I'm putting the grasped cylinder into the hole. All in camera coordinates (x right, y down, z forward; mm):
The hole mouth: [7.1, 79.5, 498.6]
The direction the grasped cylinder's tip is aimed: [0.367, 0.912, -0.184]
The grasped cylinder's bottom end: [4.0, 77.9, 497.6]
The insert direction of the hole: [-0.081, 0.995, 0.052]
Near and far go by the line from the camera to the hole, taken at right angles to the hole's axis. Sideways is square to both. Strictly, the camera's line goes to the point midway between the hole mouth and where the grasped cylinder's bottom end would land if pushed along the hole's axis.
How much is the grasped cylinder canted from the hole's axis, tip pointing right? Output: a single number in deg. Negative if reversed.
26
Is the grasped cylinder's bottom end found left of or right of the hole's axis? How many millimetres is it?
Left, 3.2 mm
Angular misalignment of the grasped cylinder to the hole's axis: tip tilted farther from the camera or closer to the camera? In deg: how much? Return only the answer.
Closer, 14°
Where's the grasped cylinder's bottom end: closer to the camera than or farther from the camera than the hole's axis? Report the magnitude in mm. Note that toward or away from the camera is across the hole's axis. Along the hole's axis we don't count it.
Closer, 1.0 mm
